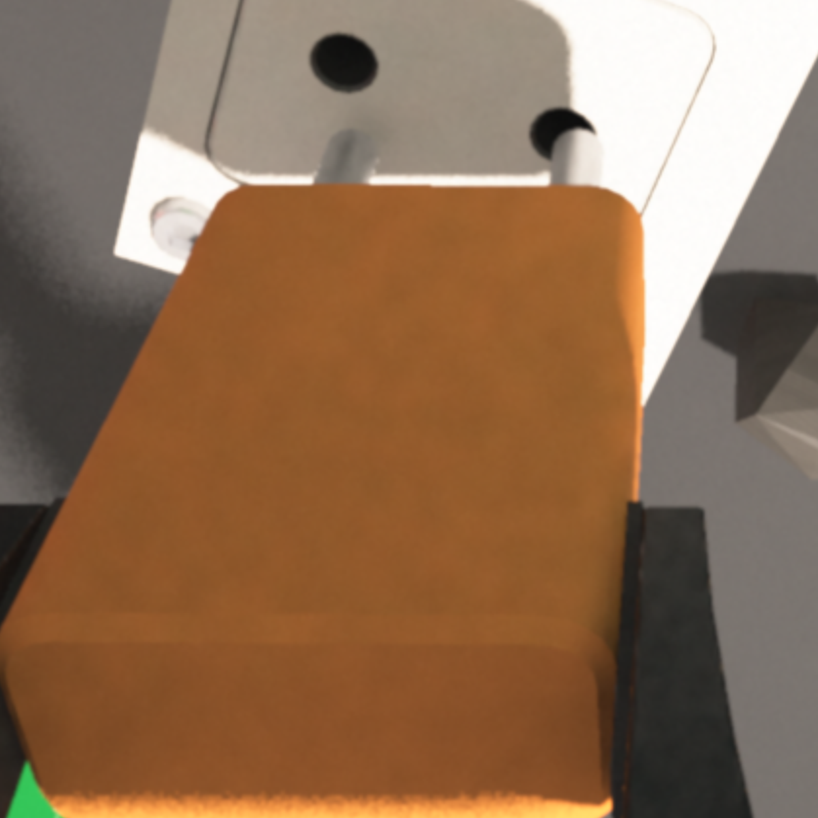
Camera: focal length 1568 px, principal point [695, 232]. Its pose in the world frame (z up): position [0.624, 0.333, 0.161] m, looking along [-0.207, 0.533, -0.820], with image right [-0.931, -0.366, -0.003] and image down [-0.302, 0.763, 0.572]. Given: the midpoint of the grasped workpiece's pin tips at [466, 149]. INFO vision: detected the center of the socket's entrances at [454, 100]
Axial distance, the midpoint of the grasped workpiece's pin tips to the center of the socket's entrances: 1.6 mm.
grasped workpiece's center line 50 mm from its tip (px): [354, 581]
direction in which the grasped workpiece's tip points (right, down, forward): [0.01, -0.54, 0.84]
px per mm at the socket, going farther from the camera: 10.2
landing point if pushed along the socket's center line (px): [469, 139]
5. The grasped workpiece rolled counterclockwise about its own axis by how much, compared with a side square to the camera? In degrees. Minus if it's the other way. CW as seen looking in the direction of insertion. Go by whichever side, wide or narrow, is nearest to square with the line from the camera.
17
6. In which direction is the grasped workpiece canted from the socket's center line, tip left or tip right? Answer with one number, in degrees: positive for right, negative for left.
1
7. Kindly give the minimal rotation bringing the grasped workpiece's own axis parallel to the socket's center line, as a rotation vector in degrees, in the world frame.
[-2, -1, 0]
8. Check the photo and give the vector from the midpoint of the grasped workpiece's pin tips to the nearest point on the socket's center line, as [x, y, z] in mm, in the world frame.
[2.2, -3.2, 0.0]
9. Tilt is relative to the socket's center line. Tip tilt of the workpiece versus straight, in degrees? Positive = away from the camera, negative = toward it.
+2°
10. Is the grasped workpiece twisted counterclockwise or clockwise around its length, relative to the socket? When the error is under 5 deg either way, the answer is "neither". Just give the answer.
counterclockwise
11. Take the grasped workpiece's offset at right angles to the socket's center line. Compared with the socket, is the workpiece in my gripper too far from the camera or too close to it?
It's too far from the camera.
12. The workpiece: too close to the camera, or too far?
Too far
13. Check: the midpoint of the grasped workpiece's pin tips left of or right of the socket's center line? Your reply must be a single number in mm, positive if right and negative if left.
2
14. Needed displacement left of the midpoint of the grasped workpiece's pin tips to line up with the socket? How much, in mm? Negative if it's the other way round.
2
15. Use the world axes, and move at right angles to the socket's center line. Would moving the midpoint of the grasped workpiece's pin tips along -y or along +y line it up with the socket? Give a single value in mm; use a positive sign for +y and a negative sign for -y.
-3
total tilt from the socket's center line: 2 deg
